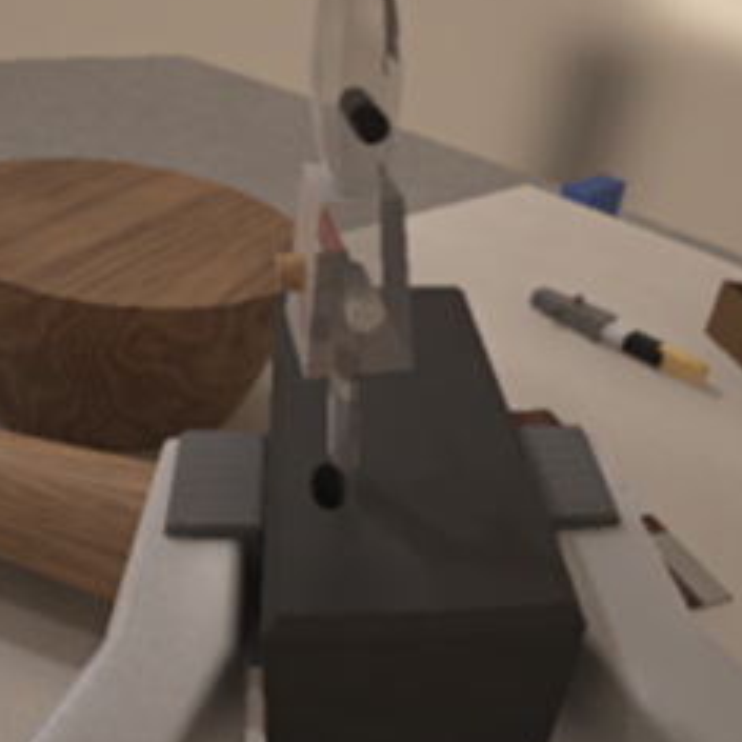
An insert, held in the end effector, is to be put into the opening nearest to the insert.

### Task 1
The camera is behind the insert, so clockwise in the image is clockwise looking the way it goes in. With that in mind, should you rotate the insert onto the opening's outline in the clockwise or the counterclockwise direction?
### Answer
Rotate it in the clockwise direction.

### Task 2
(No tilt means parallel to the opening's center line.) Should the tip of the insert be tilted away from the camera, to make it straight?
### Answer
No

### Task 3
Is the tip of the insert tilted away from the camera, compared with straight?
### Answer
Yes

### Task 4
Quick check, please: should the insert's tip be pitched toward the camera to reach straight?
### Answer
Yes

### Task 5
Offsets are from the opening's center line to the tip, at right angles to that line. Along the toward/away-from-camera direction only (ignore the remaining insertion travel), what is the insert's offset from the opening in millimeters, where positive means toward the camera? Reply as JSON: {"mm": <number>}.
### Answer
{"mm": -0.9}

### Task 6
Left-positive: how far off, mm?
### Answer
-1.0 mm

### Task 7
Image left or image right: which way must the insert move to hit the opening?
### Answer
Image left

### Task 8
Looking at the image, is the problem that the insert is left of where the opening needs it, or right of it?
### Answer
It's right of it.
